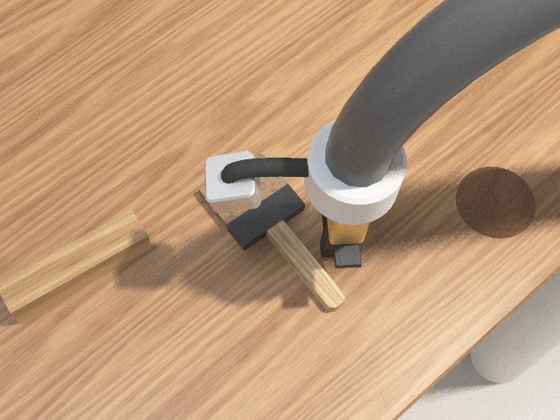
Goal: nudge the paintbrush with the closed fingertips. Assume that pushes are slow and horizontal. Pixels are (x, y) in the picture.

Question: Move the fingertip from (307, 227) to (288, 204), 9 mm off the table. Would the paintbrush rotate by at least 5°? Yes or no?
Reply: Yes
